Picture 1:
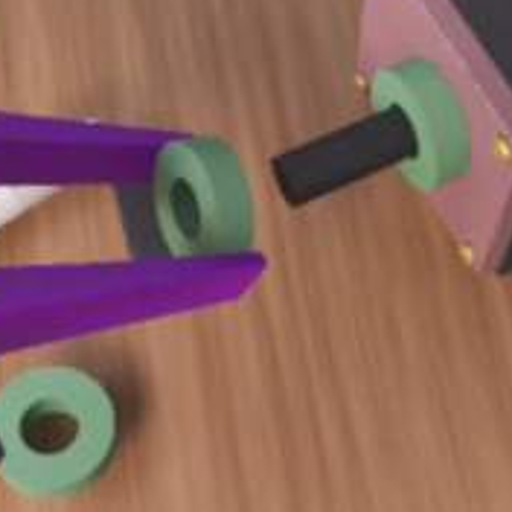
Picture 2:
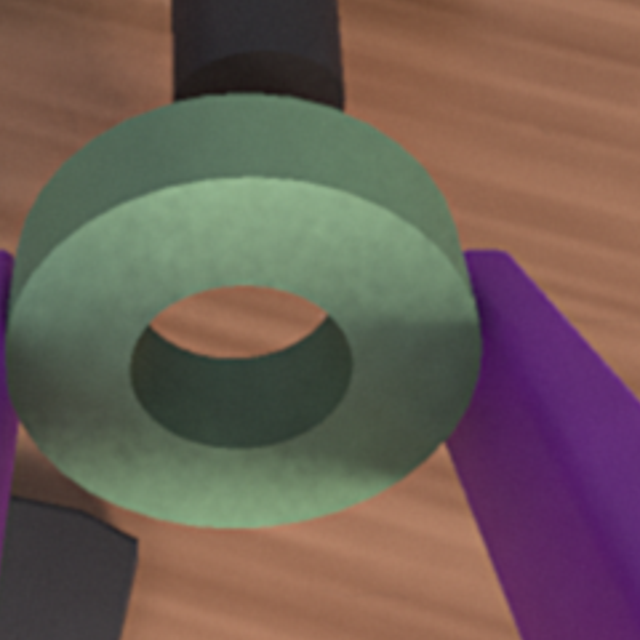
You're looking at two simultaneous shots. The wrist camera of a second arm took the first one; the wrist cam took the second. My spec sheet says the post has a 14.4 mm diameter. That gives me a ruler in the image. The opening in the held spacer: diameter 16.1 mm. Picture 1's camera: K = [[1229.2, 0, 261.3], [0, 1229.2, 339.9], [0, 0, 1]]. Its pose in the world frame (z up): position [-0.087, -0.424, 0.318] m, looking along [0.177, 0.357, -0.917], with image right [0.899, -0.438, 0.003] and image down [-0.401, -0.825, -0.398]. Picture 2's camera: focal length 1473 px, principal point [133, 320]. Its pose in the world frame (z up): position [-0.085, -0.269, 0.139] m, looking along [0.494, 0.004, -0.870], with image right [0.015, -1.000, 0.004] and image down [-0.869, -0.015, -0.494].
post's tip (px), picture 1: [283, 183]
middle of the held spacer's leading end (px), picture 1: [220, 201]
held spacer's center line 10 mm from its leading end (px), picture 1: [186, 208]
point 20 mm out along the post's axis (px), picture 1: [213, 213]
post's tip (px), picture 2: [258, 107]
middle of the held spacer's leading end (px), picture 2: [235, 281]
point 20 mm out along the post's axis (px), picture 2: [267, 316]
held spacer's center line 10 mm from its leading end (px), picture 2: [240, 369]
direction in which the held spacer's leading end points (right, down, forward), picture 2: [0.02, -0.66, 0.75]
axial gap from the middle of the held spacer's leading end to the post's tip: 17.0 mm
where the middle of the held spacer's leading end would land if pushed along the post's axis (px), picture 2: [230, 106]
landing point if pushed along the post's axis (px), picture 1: [279, 175]

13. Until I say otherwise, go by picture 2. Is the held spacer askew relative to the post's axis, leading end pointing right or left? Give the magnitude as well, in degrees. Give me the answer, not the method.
left, 1°

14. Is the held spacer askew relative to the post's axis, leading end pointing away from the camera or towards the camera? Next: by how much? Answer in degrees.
away, 19°
